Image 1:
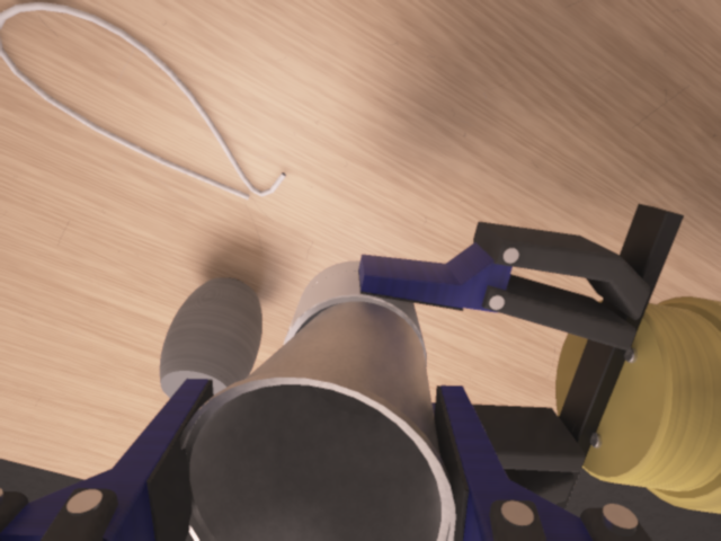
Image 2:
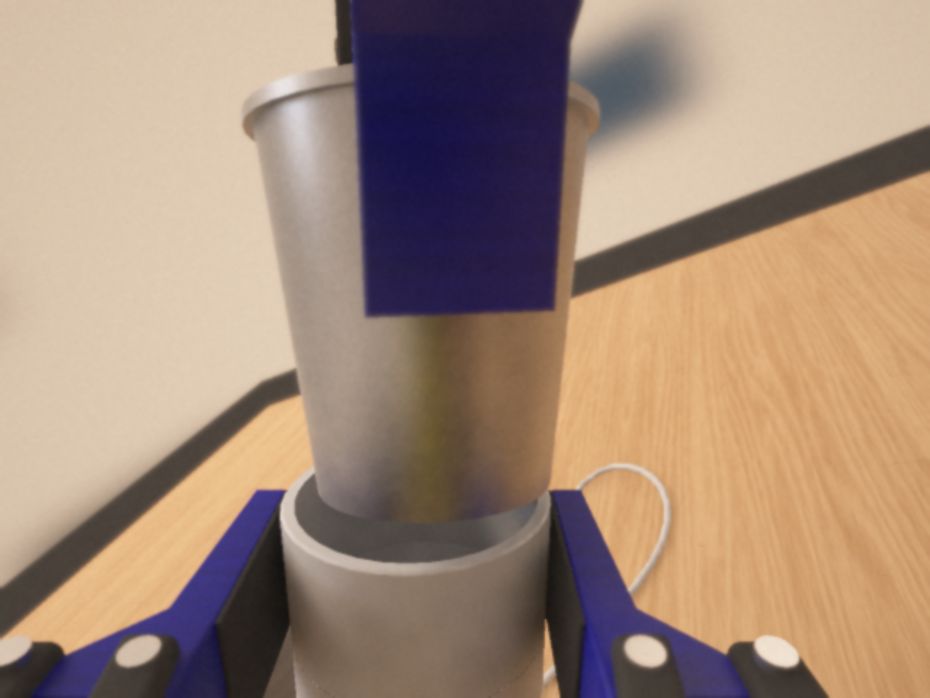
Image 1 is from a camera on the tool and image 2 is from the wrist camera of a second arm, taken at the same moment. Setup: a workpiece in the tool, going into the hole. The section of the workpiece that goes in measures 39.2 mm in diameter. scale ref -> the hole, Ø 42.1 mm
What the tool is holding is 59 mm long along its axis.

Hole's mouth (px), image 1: (354, 363)
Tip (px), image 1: (361, 360)
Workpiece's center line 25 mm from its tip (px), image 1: (344, 406)
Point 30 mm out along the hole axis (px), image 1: (351, 421)
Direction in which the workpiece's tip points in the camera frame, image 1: [0.18, -0.29, 0.94]
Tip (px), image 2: (435, 478)
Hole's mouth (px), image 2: (417, 491)
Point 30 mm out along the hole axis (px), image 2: (413, 324)
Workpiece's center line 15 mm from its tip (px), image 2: (432, 392)
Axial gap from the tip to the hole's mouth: 0.33 cm
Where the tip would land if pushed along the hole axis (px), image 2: (435, 496)
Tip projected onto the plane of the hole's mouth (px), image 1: (361, 355)

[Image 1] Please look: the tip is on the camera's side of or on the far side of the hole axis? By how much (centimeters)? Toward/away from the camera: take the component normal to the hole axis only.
0.30 cm to the camera's side

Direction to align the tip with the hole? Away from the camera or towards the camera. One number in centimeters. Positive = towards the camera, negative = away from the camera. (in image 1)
-0.30

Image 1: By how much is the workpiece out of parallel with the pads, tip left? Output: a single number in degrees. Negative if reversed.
-9

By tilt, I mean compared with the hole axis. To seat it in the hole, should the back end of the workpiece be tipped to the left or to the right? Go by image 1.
right

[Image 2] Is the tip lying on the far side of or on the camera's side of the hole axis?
Camera's side

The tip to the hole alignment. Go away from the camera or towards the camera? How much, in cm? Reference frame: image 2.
0.19 cm away
